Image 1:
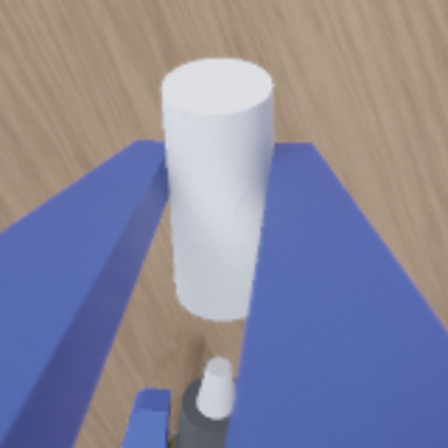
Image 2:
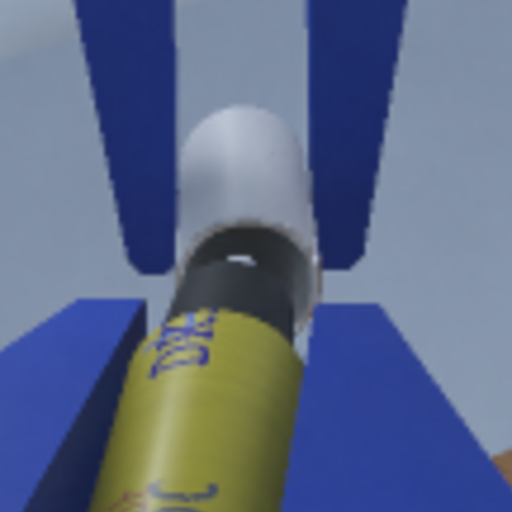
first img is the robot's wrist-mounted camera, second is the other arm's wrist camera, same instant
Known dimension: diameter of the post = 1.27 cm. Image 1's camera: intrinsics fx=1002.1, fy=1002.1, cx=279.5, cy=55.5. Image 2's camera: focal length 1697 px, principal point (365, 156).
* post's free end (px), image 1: (219, 366)
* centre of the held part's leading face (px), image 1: (225, 286)
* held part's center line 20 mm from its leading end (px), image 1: (221, 185)
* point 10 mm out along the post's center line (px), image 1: (222, 323)
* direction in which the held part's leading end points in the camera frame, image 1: [0.01, 0.87, 0.49]
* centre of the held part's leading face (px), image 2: (248, 285)
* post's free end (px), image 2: (240, 272)
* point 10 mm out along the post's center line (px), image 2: (248, 228)
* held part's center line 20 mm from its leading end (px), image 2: (245, 216)
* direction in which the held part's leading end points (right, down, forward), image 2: [0.08, 0.33, -0.94]
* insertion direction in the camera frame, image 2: [-0.02, 0.39, -0.92]
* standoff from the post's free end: 11 mm
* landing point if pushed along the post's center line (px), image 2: (239, 335)
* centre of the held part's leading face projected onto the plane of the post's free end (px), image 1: (221, 333)
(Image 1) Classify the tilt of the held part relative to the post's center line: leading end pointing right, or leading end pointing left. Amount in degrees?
5.3° right
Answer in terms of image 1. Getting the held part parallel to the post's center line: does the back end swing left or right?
right
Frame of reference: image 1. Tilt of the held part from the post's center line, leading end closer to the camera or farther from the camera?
closer
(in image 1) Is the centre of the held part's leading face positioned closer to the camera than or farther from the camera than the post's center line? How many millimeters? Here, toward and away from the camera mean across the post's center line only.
7 mm farther
